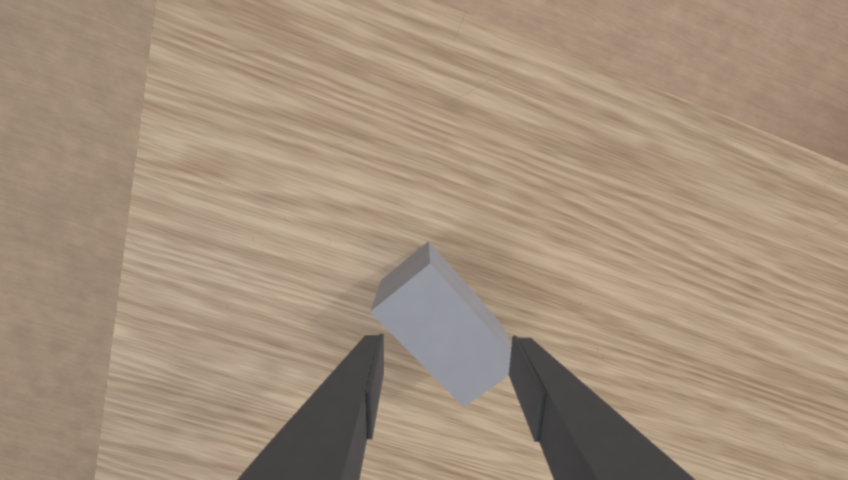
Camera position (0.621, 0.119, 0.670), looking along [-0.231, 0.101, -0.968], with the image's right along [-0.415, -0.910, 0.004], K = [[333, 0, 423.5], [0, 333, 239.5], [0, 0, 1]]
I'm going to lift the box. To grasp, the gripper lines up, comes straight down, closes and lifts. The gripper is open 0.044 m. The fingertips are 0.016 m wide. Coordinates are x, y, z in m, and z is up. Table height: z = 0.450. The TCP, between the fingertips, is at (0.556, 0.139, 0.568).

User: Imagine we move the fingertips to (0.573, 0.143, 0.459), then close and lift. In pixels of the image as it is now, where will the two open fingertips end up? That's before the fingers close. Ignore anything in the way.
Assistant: (386, 236) and (453, 237)

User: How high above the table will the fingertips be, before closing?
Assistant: 0.009 m

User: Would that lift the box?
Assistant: No

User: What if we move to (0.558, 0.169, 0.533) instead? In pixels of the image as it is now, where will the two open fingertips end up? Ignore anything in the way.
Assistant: (331, 328) and (428, 329)

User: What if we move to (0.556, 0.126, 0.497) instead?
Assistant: (420, 269) and (499, 270)

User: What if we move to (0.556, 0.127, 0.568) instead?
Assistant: (415, 341) and (542, 343)

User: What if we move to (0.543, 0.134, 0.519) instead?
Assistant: (415, 313) and (503, 314)
